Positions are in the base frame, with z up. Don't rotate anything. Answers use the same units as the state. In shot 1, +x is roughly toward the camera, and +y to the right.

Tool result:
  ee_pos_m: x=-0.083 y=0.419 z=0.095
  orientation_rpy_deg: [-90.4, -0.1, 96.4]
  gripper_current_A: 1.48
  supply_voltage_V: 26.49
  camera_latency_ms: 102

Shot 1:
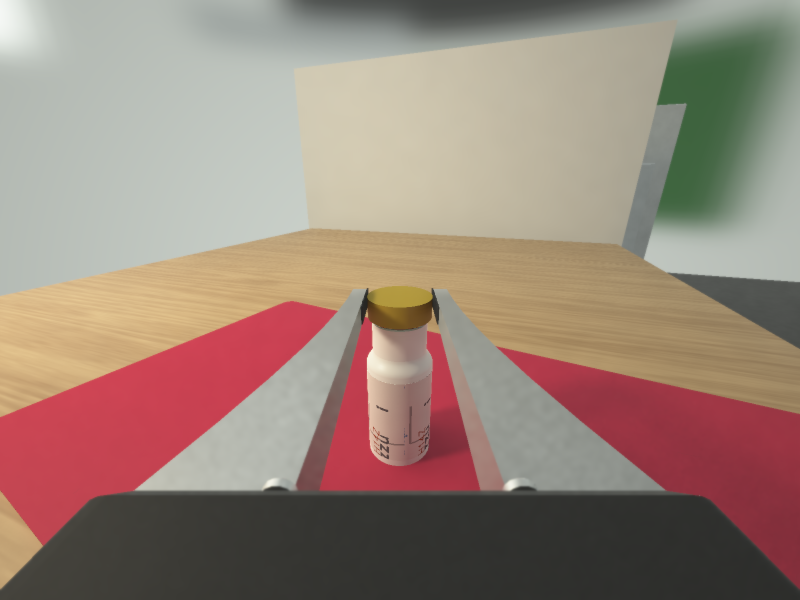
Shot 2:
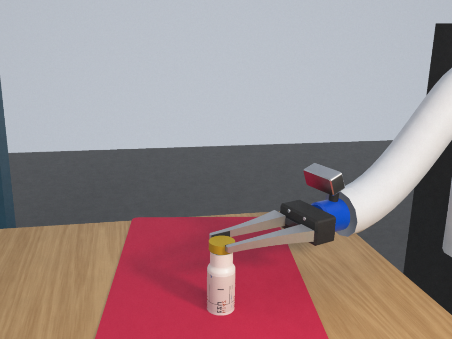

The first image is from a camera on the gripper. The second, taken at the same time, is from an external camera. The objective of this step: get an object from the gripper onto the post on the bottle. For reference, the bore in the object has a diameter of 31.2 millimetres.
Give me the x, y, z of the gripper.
x=-0.083 y=0.419 z=0.095
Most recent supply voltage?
26.49 V
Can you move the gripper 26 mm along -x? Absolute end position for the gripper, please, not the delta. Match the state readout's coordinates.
x=-0.109 y=0.419 z=0.095
